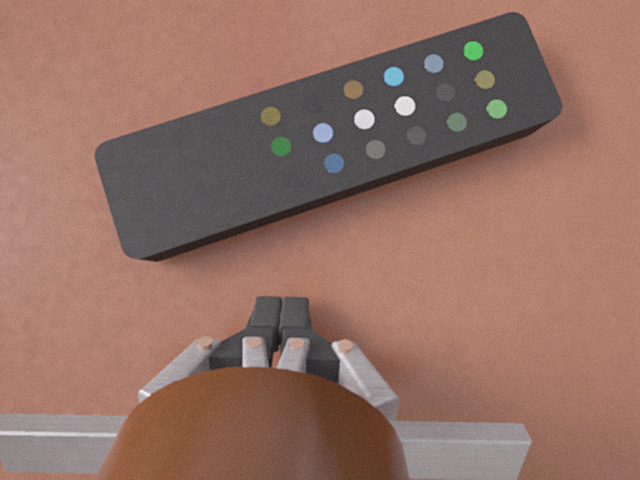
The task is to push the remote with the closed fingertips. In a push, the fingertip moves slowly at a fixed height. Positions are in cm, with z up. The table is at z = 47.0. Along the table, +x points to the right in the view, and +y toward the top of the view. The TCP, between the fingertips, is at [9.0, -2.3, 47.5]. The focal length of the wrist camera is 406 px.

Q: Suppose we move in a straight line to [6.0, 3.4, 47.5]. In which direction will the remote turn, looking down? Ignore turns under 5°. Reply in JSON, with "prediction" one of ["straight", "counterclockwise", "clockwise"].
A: {"prediction": "clockwise"}

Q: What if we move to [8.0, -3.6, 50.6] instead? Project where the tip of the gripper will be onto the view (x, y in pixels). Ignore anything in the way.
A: [244, 359]

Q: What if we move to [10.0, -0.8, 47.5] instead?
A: [309, 269]
